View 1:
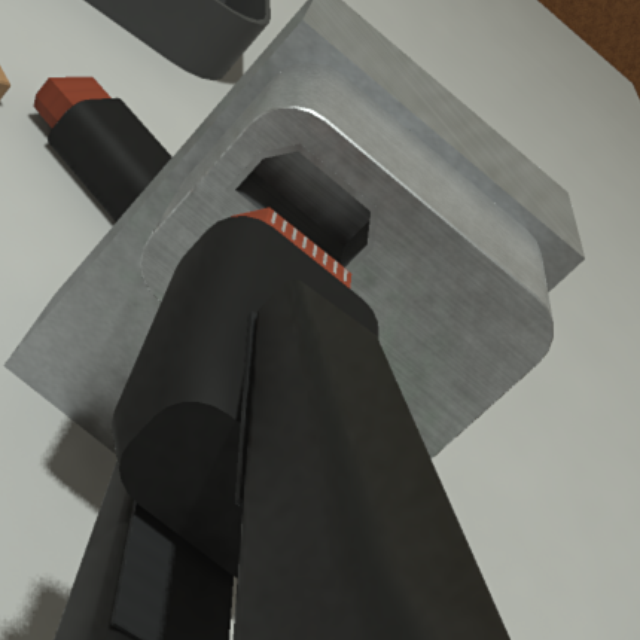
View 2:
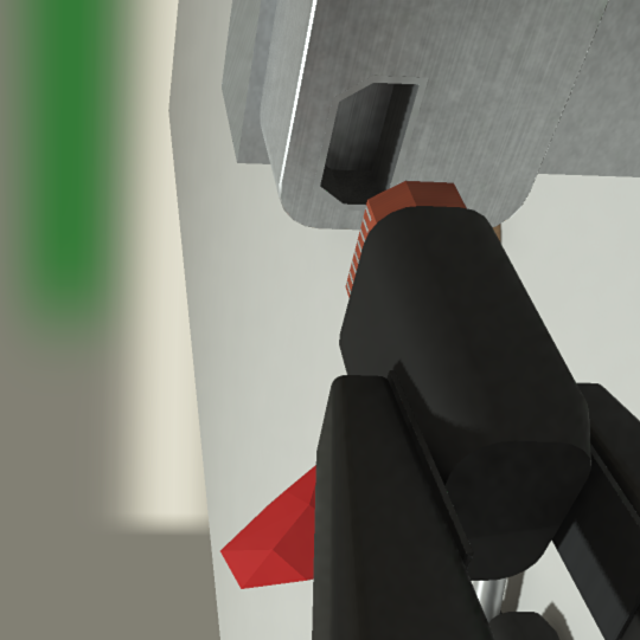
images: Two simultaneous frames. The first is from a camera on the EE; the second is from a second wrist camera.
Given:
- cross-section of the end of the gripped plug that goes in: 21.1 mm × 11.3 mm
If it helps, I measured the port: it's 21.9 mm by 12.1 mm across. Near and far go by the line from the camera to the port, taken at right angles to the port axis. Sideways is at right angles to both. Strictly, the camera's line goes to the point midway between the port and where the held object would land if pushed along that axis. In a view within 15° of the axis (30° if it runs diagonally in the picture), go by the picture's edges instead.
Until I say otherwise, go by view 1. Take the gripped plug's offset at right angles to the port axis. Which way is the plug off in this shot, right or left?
It's off to the left.
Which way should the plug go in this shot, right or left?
It should go right.
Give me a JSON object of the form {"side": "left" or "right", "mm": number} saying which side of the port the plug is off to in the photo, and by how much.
{"side": "left", "mm": 1}
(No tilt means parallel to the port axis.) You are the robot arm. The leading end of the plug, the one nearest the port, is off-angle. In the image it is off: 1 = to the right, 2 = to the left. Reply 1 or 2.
2
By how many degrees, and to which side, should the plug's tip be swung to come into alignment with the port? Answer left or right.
2 degrees, right
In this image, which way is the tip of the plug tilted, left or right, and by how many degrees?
Left, 2 degrees
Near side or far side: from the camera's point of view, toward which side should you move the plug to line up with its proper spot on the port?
Far side
